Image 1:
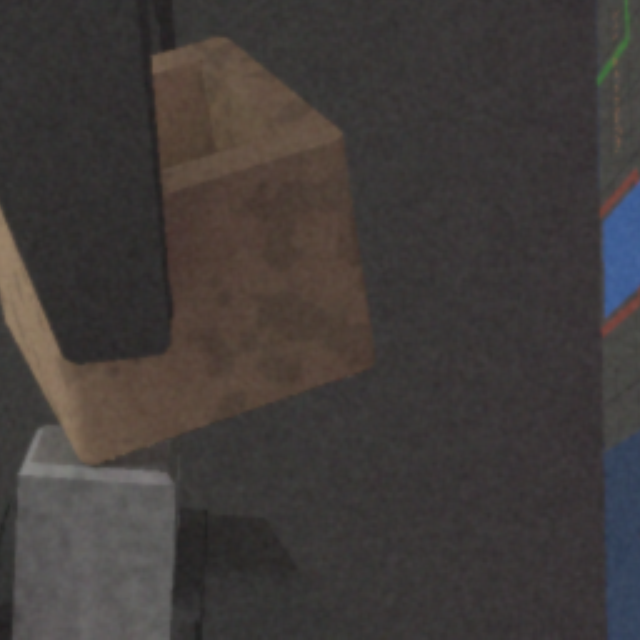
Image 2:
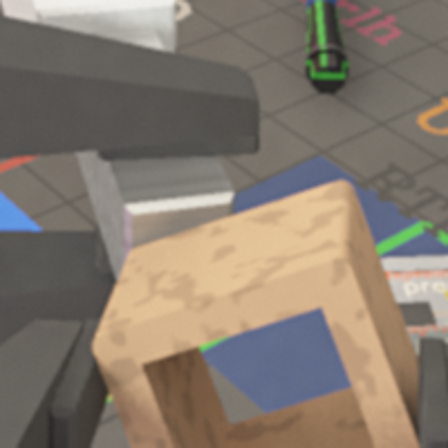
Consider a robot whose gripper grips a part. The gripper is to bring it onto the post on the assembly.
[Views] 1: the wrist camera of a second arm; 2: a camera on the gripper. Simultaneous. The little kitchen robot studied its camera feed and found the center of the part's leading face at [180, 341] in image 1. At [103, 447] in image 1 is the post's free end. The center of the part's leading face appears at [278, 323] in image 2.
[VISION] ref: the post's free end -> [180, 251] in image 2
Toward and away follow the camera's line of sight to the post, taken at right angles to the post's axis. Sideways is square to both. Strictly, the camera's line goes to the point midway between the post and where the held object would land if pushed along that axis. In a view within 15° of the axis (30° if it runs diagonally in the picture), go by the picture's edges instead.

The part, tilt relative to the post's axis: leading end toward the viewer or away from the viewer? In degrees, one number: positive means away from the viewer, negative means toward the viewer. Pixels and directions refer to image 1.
+20
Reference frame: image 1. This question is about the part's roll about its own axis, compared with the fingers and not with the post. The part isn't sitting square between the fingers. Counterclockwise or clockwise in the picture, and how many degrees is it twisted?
Counterclockwise, 21°
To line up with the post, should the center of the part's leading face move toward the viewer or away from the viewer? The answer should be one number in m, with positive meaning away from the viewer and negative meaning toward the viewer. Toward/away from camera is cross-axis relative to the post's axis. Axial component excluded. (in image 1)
-0.0073
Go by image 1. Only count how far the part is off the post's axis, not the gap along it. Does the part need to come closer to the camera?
Yes.
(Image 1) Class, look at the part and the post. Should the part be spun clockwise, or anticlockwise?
clockwise
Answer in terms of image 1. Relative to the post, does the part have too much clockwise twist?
No.
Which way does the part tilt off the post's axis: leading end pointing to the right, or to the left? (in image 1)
right
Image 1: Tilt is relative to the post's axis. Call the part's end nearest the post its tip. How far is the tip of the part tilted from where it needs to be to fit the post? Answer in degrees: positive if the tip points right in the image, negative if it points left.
+12°
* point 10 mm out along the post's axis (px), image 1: [109, 297]
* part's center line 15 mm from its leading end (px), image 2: [266, 409]
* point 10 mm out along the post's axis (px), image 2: [207, 319]
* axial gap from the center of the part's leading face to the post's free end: 0.0057 m
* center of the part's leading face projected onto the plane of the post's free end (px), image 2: [260, 286]
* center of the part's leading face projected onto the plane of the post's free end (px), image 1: [177, 421]
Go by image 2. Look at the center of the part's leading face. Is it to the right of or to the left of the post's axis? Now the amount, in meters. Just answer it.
right, 0.0053 m
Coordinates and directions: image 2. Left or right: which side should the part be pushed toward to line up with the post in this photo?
left
